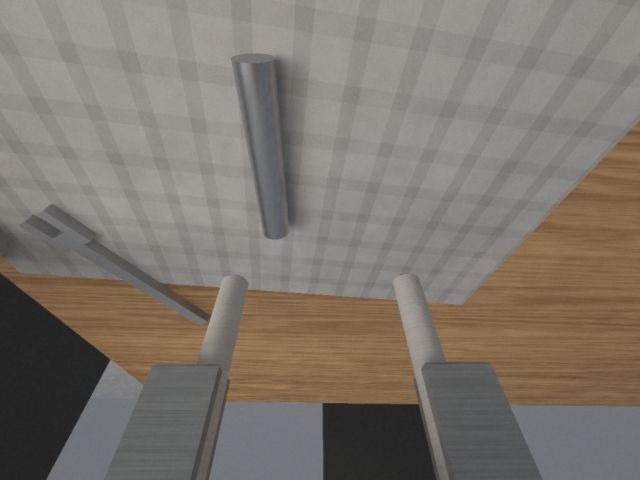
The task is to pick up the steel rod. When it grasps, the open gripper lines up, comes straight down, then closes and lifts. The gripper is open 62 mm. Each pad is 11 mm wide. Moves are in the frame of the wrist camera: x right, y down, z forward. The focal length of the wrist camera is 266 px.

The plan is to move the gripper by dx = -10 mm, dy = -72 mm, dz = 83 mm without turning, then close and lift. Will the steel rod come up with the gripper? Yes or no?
No

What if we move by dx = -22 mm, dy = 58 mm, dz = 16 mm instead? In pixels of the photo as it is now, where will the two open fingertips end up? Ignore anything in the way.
(212, 393) and (338, 392)

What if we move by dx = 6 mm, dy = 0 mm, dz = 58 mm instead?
(281, 266) and (376, 265)

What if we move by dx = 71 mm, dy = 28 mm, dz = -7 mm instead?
(420, 349) and (573, 348)

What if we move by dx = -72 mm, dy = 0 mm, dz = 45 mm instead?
(149, 268) and (252, 267)

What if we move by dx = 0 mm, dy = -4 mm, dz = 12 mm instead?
(255, 266) and (385, 265)

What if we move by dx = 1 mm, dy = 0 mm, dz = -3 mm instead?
(250, 280) and (397, 279)

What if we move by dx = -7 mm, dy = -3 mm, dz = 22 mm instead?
(247, 266) and (367, 265)
